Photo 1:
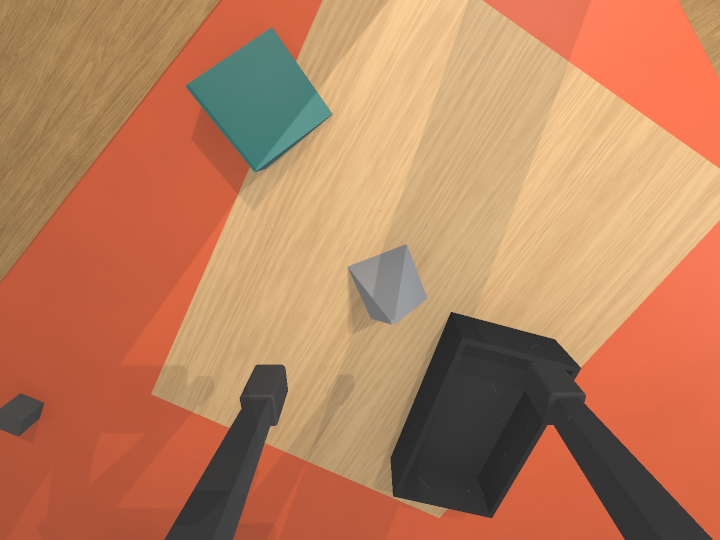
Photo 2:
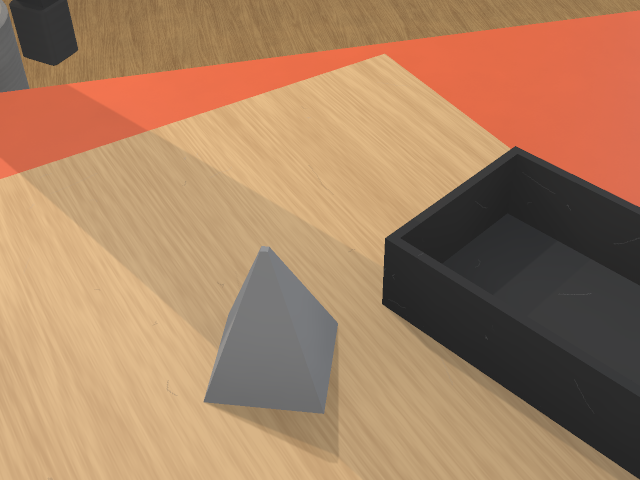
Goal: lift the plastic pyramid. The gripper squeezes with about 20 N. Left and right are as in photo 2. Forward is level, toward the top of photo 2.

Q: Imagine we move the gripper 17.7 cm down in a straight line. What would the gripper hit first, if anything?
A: The table
